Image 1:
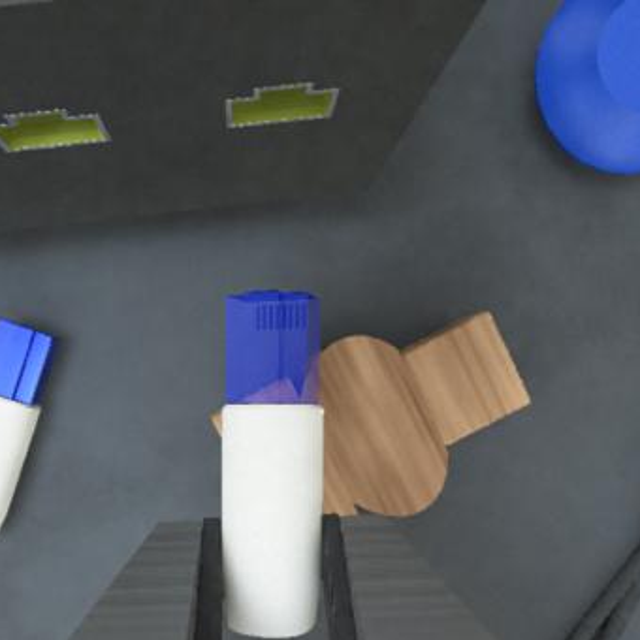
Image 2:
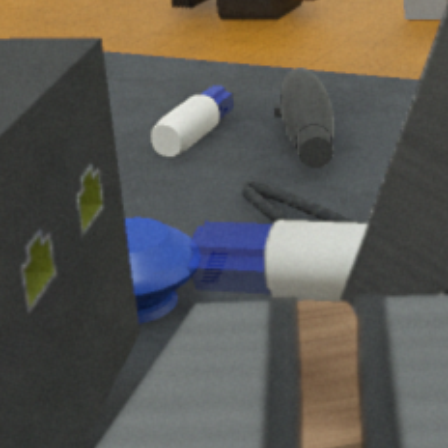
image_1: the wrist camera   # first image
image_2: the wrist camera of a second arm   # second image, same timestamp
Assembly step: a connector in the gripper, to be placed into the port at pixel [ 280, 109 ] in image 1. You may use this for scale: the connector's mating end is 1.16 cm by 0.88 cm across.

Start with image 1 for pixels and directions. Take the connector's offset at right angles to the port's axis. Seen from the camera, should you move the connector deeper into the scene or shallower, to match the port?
Shallower

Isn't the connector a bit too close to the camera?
No

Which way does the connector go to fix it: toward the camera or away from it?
Toward the camera, 9.5 mm.

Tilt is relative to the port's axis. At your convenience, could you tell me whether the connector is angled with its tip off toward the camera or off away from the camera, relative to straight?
Away

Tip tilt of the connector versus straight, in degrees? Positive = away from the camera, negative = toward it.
+2.5°

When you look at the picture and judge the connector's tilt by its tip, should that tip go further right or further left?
The tip should go further left.

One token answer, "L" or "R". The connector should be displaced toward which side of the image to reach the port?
R

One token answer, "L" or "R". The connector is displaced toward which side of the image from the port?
L

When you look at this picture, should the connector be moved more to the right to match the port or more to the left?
right
